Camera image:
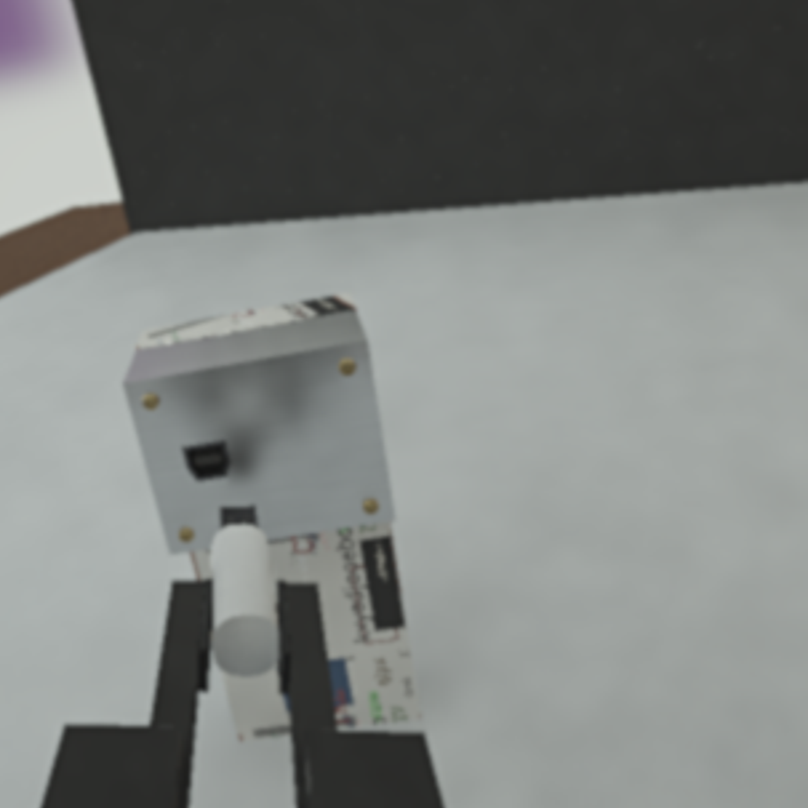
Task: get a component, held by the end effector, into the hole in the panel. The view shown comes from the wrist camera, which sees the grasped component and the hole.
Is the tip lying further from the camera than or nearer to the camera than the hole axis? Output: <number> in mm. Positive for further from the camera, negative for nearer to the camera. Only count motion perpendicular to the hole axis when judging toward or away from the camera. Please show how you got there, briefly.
Tip at [237, 519], hole at [207, 461]
Gap along the axis ≈ 11.4 mm
Pushed straight in, it lands at [238, 492]
Its miss has a component of 28.0 px further from the camera
Scale that way ≈ 3.63 px/mm
Offset = 28.0 / 3.63 = 7.7 mm
Answer: +7.7
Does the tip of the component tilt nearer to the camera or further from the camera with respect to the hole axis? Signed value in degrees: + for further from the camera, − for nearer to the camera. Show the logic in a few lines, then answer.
If it were straight, the component would be seen about 35° from end-on
It's seen about 31° from end-on
Its rear end leans 35 - 31 = 4° nearer to the camera, so its tip points further from the camera
Answer: +4
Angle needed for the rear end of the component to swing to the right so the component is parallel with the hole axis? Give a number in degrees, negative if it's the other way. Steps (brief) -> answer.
Tip at [237, 519]
30 mm back along its center line: [243, 604]
If it were straight, that would be at [234, 613]
The difference has a component of 8.2 px to the right
At about 5.3 px/mm, that's 8.2 / 5.3 = 1.5 mm
Its rear end leans asin(1.5 / 30) = 3° that way, so its tip points to the left
Answer: -3
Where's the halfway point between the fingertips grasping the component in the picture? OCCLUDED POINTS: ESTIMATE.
[244, 598]
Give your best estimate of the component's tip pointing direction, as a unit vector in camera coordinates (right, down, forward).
[-0.02, -0.26, 0.96]
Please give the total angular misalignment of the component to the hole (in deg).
5 degrees
